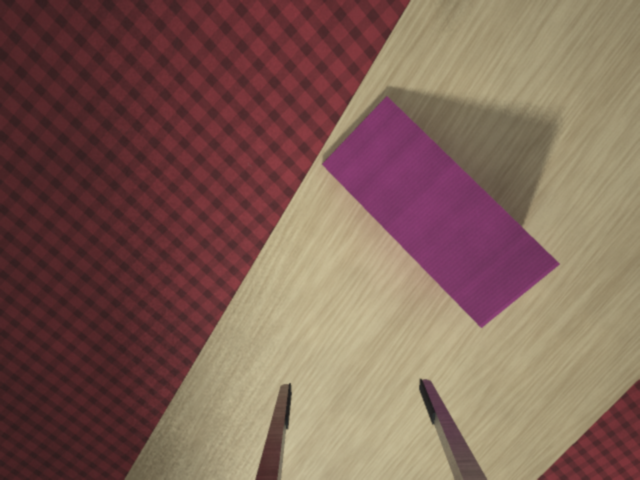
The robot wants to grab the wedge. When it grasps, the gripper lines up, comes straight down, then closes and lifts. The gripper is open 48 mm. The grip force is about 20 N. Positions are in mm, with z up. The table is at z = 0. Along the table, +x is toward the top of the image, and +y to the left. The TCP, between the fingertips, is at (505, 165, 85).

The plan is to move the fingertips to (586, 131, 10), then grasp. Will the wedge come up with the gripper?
No

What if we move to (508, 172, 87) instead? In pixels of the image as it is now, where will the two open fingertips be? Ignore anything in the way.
(270, 384) and (401, 380)

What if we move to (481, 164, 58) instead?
(298, 392) and (402, 388)

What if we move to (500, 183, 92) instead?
(239, 413) and (371, 409)

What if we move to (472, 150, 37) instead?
(328, 378) and (420, 375)

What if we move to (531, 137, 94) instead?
(371, 340) and (516, 335)

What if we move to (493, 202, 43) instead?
(221, 351) and (318, 347)

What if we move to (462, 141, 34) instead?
(344, 391) and (434, 388)
